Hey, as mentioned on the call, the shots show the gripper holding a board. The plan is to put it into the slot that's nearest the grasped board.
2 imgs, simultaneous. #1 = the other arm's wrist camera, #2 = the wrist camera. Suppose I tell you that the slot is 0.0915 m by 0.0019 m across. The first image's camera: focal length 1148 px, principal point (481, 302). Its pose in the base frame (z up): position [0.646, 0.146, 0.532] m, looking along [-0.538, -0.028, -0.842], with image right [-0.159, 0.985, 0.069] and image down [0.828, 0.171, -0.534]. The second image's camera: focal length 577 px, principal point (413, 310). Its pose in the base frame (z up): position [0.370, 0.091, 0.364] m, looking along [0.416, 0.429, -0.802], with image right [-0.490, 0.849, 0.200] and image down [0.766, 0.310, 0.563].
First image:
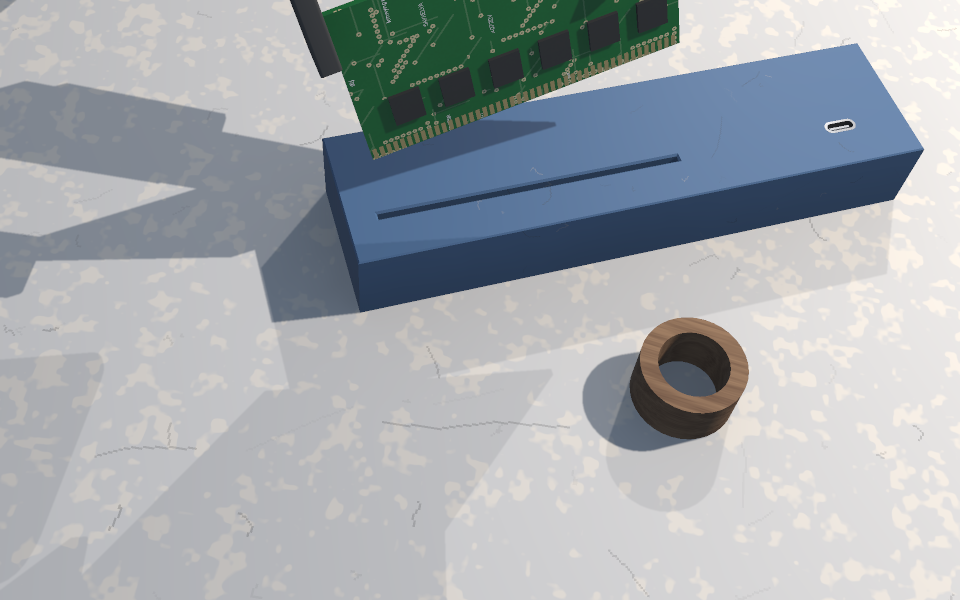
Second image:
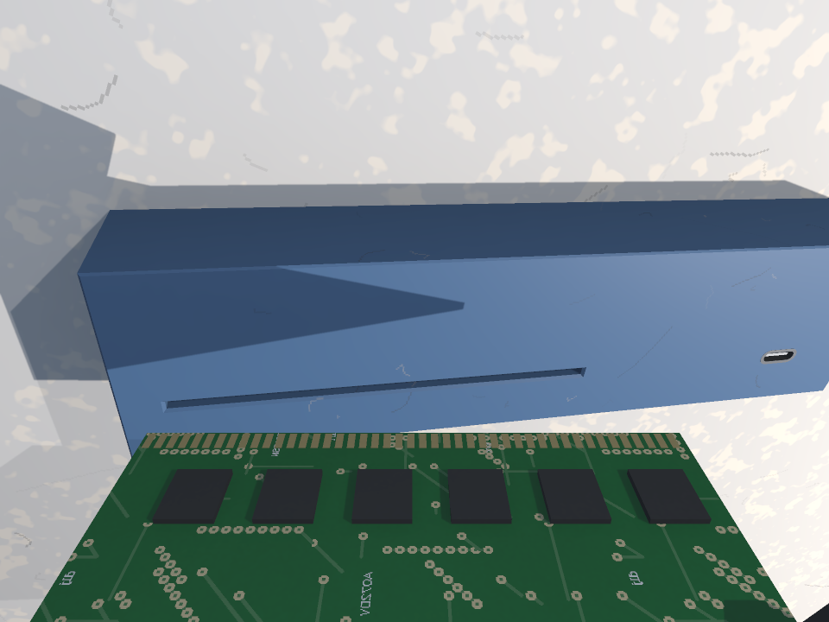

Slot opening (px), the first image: (532, 185)
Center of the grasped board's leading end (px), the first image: (527, 99)
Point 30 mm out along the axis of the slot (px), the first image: (544, 116)
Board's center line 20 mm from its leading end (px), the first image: (517, 45)
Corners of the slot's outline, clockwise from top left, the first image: (383, 211), (670, 156), (673, 161), (385, 217)
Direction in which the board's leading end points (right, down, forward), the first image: [0.16, 0.57, 0.81]
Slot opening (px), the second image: (389, 388)
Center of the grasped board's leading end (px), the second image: (413, 435)
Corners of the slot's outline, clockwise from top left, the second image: (174, 402), (575, 370), (573, 376), (176, 409)
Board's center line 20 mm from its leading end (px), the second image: (413, 529)
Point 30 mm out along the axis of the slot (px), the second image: (418, 503)
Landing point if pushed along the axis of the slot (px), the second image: (389, 347)
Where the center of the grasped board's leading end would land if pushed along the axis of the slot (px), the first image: (518, 156)

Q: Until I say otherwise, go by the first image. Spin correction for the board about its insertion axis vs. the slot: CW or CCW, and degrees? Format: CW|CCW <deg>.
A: CW 4

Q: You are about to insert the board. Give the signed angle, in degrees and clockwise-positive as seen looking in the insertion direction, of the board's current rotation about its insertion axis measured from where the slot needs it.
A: -4°

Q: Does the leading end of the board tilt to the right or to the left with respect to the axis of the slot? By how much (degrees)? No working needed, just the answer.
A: 14 degrees right

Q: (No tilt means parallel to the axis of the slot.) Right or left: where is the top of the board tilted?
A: left

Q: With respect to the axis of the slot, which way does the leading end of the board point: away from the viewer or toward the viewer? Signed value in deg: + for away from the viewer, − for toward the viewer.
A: -1

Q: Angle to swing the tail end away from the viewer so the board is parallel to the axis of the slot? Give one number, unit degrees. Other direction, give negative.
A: -1

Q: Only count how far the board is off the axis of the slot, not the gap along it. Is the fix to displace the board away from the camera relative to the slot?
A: No

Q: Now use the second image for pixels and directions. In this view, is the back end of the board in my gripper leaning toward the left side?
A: Yes

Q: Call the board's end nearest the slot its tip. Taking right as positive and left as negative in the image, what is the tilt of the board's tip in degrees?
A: 10°
